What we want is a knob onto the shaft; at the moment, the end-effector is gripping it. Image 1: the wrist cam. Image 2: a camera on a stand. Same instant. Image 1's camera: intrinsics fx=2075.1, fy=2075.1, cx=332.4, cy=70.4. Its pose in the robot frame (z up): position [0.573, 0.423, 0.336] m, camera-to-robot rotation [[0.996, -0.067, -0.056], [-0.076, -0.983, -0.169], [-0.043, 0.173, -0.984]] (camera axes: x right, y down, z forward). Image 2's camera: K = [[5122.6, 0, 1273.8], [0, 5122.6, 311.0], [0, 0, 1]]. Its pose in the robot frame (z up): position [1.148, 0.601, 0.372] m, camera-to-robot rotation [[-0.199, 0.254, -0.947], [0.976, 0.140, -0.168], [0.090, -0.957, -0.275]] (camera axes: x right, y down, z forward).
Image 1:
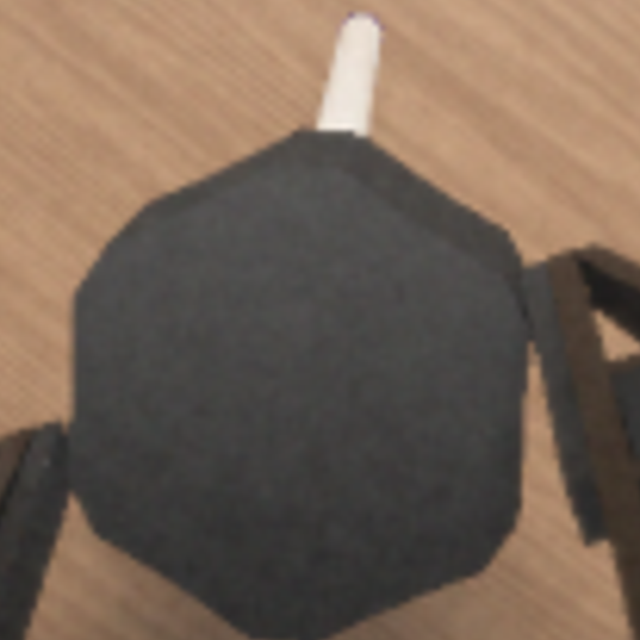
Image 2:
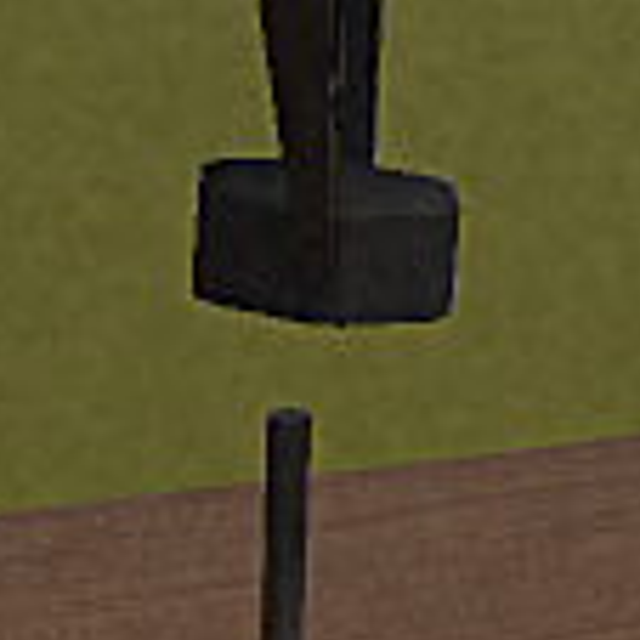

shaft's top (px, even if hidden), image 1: (301, 341)
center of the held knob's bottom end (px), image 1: (318, 351)
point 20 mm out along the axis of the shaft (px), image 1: (286, 422)
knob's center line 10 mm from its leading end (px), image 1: (302, 392)
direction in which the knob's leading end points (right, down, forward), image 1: [0.11, -0.15, 0.98]
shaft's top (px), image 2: (289, 415)
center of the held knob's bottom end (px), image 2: (320, 293)
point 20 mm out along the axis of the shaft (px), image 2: (295, 264)
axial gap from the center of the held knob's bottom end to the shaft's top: 17.5 mm
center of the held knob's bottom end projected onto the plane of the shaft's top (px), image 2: (315, 426)
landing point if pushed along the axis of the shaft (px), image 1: (329, 287)
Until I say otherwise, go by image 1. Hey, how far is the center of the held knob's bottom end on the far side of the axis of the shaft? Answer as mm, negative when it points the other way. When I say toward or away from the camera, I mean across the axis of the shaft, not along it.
-5.0
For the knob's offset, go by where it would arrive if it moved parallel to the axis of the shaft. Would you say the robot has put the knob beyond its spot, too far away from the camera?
No
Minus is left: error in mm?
1.5 mm
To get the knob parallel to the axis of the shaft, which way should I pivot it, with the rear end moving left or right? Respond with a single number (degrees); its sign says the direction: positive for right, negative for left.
+4.1
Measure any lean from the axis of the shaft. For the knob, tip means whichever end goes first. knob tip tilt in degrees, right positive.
4.1
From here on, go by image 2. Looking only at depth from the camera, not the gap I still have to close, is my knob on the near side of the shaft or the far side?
It's on the near side.
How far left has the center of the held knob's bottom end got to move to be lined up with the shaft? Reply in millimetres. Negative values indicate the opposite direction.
+3.2
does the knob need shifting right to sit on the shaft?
no
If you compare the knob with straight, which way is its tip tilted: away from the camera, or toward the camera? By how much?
Toward the camera, 3.0 degrees
